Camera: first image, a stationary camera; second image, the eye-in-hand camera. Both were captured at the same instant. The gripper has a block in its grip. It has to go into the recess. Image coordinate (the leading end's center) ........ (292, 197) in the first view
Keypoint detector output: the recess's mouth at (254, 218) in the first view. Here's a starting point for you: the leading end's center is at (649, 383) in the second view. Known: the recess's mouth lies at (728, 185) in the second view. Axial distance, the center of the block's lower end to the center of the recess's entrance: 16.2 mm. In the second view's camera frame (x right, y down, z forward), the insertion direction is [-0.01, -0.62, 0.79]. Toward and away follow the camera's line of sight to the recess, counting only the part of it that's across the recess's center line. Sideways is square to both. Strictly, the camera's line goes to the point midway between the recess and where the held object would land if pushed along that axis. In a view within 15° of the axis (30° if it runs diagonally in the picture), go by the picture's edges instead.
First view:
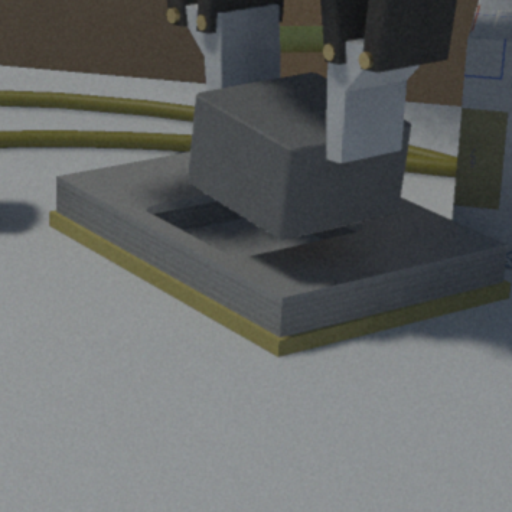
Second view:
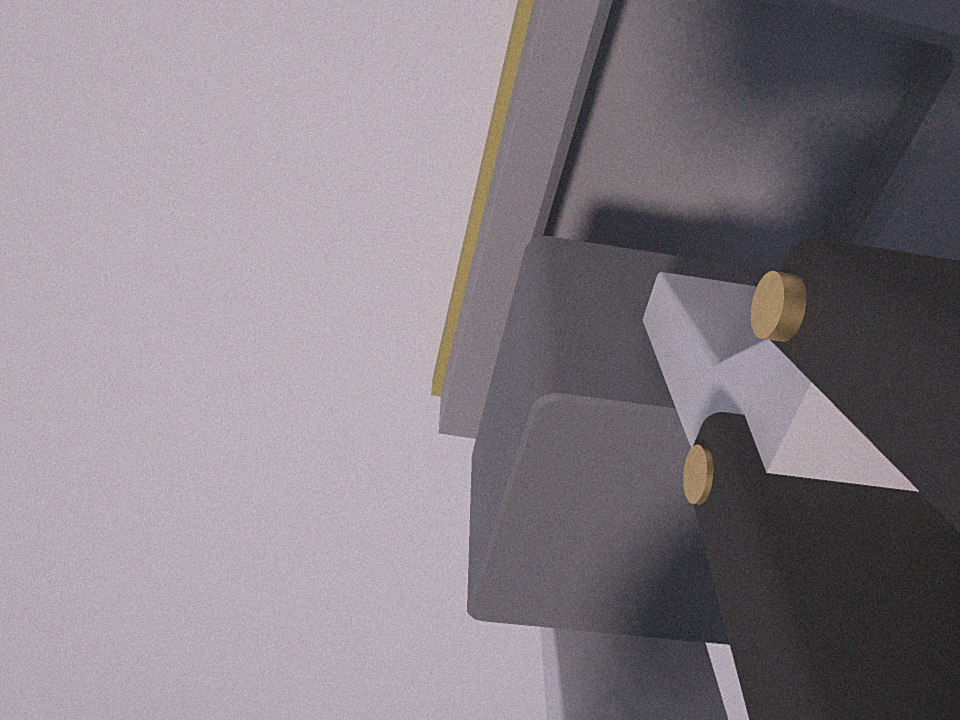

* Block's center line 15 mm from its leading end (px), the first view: (298, 151)
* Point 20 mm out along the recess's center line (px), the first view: (257, 158)
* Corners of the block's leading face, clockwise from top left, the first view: (186, 182), (303, 157), (399, 212), (281, 240)
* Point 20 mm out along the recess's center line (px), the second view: (767, 254)
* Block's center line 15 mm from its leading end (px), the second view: (664, 461)
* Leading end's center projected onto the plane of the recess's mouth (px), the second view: (632, 321)
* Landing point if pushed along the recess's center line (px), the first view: (290, 247)

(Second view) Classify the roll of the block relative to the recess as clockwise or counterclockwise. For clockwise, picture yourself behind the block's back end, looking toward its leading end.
Counterclockwise

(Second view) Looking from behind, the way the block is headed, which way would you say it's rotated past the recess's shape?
Counterclockwise.

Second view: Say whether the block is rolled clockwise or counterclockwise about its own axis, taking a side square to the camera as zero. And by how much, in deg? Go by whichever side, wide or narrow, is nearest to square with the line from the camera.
26° clockwise

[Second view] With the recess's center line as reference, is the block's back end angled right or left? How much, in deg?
3° left

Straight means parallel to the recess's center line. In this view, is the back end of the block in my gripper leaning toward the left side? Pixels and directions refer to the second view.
Yes

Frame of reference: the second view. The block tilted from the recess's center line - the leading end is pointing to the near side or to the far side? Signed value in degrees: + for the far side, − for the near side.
-5

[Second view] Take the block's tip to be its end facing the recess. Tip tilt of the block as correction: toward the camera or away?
As correction, the tip should be tilted 5° away from the camera.

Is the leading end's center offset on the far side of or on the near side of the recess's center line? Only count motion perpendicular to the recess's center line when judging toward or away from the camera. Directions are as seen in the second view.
Far side

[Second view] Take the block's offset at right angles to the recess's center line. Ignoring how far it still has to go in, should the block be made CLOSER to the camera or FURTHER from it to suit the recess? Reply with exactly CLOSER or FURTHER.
CLOSER
